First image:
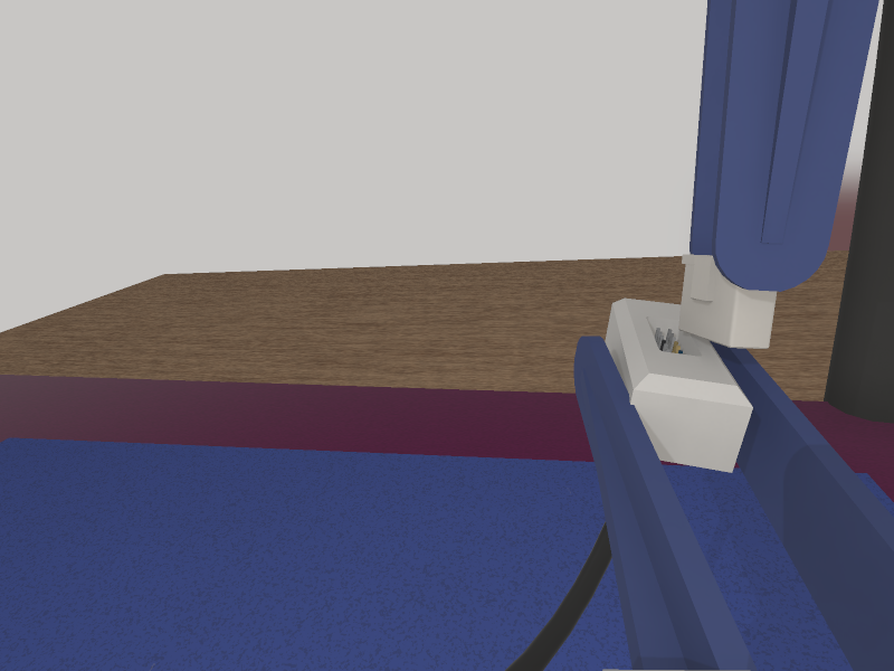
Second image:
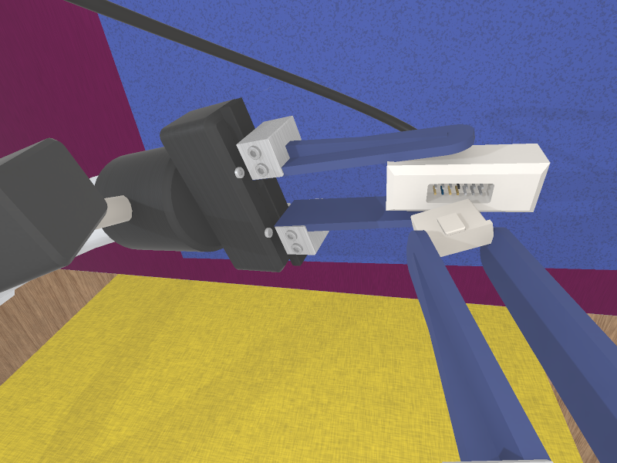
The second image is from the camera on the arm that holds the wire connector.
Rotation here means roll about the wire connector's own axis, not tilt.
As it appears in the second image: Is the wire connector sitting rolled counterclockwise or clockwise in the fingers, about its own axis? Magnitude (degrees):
18° counterclockwise
